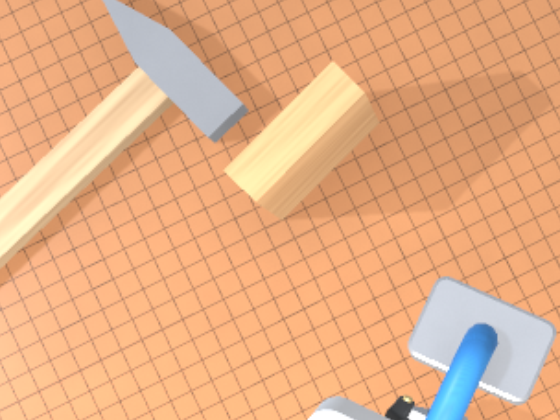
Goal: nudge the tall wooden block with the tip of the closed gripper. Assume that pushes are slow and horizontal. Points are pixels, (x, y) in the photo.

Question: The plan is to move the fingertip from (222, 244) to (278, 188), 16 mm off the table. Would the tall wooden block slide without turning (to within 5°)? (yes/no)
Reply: yes
